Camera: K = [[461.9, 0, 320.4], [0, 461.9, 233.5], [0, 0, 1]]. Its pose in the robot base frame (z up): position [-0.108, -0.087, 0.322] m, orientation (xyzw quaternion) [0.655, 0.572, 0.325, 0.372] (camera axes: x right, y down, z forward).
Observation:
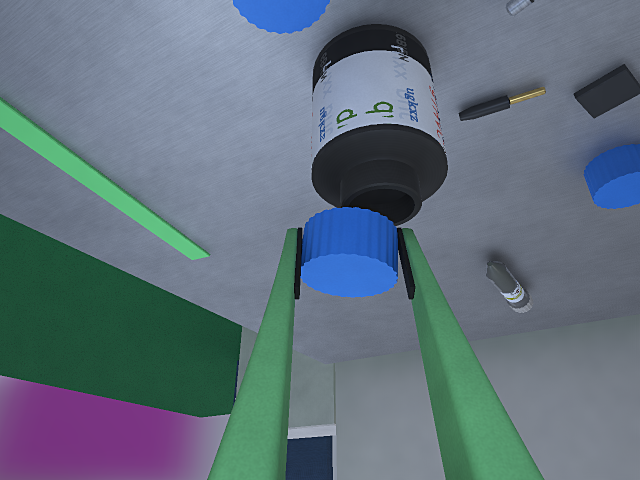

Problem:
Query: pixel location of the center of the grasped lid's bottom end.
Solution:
x=350, y=233
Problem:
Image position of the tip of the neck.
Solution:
x=381, y=208
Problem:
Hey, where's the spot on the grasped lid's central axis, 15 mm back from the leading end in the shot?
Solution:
x=348, y=264
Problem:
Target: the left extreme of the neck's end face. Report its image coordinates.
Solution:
x=342, y=210
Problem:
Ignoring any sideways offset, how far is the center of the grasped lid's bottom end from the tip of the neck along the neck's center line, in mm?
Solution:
8.0 mm
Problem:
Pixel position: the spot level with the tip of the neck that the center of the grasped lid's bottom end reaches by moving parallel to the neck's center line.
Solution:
x=349, y=217
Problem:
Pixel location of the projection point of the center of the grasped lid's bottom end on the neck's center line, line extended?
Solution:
x=382, y=224
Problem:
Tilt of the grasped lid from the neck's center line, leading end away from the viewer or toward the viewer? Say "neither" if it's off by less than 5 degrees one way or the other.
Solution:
neither
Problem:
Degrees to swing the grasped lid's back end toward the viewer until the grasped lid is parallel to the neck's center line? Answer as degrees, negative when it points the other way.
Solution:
-0.7
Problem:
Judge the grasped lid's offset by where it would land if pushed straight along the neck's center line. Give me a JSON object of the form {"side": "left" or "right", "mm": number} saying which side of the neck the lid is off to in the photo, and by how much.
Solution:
{"side": "left", "mm": 13.5}
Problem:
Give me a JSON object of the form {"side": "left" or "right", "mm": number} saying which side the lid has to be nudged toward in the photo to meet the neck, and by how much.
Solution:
{"side": "right", "mm": 13.5}
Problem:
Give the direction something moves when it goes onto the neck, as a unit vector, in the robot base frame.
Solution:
[0.00, 0.00, -1.00]
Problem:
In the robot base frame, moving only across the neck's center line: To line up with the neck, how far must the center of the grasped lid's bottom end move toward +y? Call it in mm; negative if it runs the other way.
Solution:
13.6
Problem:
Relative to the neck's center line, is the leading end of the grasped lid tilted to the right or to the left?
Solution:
right
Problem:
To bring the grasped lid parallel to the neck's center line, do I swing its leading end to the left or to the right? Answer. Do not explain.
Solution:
left
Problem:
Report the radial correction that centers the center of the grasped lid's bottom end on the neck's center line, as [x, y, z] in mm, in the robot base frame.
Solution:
[-5.3, 13.6, 0.0]
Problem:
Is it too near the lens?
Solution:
No
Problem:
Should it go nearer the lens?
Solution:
Yes
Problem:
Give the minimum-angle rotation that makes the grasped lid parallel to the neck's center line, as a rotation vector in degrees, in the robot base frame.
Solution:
[-5, 1, 0]
